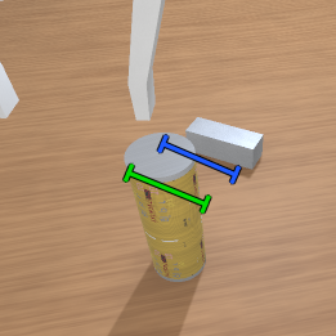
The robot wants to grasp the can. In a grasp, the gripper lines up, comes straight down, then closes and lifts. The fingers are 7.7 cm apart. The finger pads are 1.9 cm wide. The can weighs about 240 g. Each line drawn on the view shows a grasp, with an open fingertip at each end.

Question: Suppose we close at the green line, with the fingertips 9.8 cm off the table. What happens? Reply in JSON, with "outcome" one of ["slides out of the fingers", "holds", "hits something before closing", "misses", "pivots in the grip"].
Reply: {"outcome": "holds"}
